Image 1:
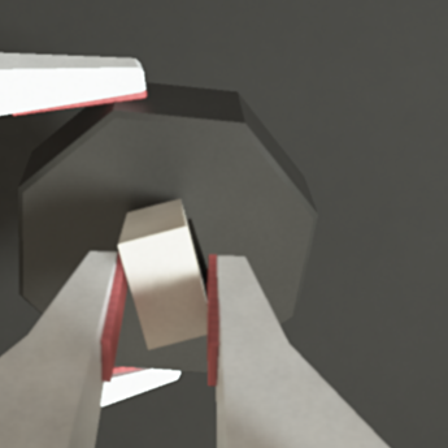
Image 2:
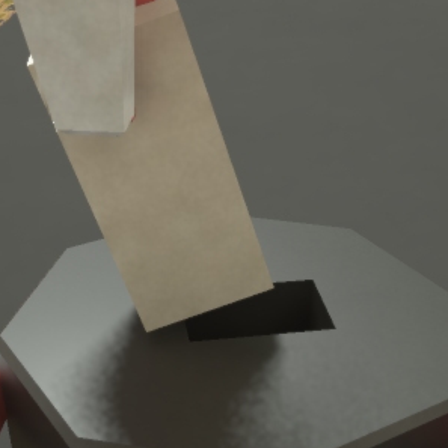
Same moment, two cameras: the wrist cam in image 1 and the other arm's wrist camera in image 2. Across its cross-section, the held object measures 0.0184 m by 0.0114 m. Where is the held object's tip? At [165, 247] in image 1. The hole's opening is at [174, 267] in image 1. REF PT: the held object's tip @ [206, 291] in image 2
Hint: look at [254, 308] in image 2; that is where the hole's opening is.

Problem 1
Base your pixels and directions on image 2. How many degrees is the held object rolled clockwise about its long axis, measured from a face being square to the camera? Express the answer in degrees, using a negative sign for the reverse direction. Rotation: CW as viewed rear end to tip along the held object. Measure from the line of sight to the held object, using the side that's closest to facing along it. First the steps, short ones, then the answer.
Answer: Across its tip, its midline runs from [145, 313] to [267, 270]
Square to the camera, that would run from [145, 315] to [266, 268]
So it's rolled about 4° clockwise
Answer: 4

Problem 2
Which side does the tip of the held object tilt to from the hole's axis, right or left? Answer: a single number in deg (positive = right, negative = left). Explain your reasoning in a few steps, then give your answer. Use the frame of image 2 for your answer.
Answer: Tip at [206, 291]
20 mm back along its center line: [155, 161]
If it were straight, that would be at [204, 157]
The difference has a component of 50.0 px left
At about 7.83 px/mm, that's 50.0 / 7.83 = 6.4 mm
Its rear end leans asin(6.4 / 20) = 19° that way, so its tip points right
Answer: 19

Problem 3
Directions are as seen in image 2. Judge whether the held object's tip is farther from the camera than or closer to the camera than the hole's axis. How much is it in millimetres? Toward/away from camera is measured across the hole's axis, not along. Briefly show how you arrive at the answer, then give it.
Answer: Image 2: tip at [206, 291], hole at [254, 308]
Image 1: tip at [165, 247], hole at [174, 267]
Let g be the gap along the axis, d the offset away from image 2's camera, and s the offset to the right in image 2
s ≈ -6.9 mm
In image 2 it looks 2.3 mm out along the axis: 0.84 g + 0.54 d + 0.02 s = 2.3
In image 1 it looks -1.8 mm across the axis (right is positive): 0.99 d + 0.11 s = -1.8
Solving: g = 3.6 mm, d = -1.1 mm
Answer: Closer, 1.1 mm

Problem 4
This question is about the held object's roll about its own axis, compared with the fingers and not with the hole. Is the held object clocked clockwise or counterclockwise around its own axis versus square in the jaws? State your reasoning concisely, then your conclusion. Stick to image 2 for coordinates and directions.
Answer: Across its tip, its midline runs from [145, 313] to [267, 270]
Square in the fingers, that would run from [146, 303] to [268, 279]
So it's rolled about 16° counterclockwise
Answer: Counterclockwise

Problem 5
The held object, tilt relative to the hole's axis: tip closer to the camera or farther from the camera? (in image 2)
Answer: Closer

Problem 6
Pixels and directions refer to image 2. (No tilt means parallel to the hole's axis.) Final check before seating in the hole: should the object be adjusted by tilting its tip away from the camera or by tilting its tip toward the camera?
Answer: It should be adjusted by tilting its tip 3° away from the camera.

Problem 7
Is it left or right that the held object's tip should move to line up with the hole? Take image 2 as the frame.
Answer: Right

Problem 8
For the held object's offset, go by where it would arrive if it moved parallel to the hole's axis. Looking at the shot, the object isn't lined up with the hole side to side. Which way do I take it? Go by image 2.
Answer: Right
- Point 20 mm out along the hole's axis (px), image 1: [175, 319]
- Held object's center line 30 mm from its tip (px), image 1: [166, 279]
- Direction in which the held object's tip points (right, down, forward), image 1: [-0.05, -0.23, 0.97]
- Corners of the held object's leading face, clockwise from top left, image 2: [143, 295], [262, 253], [274, 287], [146, 332]
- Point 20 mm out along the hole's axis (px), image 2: [257, 180]
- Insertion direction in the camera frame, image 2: [-0.02, 0.79, 0.61]
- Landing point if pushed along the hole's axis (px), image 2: [206, 312]
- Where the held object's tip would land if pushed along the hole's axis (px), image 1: [165, 240]

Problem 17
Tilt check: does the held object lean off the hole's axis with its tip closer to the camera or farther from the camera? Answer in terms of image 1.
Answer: Farther

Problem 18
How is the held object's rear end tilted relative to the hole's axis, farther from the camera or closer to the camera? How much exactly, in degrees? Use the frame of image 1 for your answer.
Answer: Closer, 19 deg
